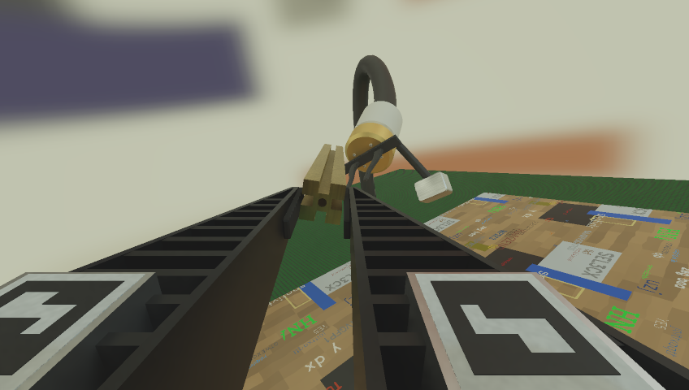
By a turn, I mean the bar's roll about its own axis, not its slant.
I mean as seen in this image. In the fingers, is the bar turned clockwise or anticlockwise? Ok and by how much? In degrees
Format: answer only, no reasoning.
Clockwise, 9.3 degrees

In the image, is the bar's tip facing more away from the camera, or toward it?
Away

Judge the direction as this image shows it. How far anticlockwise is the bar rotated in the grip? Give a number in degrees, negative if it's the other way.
-9.3

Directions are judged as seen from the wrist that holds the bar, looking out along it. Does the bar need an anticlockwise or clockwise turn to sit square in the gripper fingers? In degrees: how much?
Anticlockwise, 9.3 degrees
